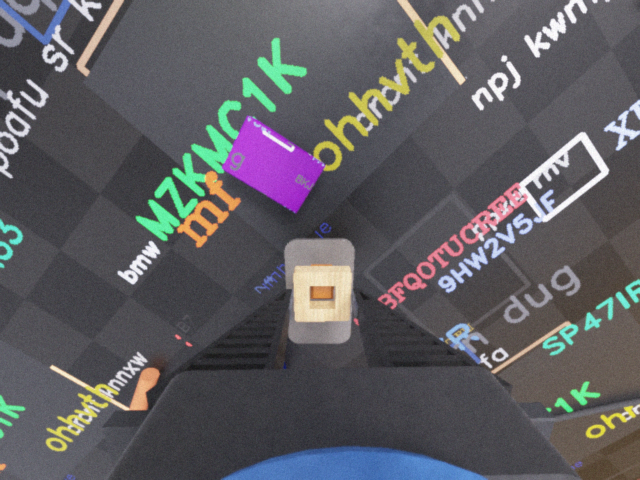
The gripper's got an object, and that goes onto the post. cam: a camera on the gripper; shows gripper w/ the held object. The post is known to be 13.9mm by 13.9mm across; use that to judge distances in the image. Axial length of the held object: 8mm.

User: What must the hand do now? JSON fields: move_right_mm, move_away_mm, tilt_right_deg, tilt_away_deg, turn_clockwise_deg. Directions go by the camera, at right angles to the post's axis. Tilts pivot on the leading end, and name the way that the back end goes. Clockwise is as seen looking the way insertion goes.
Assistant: {"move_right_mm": 0.0, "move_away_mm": 0.3, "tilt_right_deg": 0, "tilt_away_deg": 0, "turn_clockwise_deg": 0}
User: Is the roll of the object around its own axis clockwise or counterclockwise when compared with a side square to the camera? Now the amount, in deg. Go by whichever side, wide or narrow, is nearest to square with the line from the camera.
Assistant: clockwise, 2 degrees
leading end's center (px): (322, 290)
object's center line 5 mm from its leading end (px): (322, 294)
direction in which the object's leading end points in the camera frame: [-0.01, -0.34, 0.94]
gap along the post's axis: 0.1 mm
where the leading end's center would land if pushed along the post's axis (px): (322, 290)
